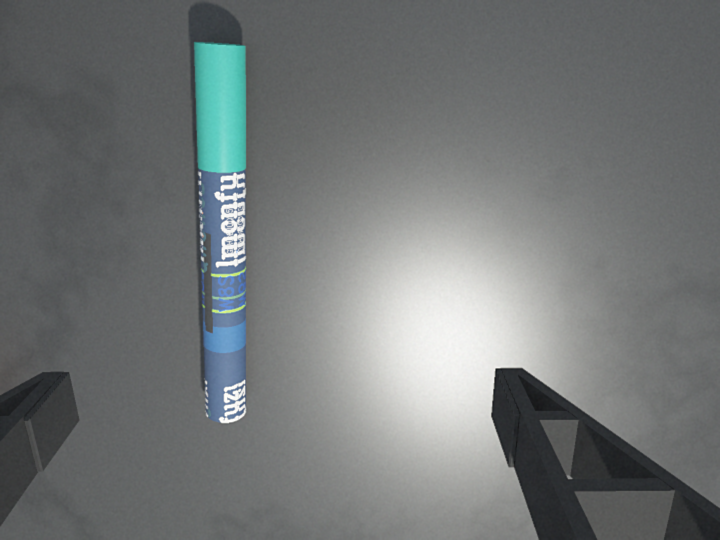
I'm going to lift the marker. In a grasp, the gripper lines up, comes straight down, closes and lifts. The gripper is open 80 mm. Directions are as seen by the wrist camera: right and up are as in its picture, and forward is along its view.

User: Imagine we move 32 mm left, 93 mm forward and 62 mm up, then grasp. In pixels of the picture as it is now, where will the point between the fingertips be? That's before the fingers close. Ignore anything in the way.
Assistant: (225, 159)

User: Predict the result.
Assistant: It's held firmly, and lifts cleanly.
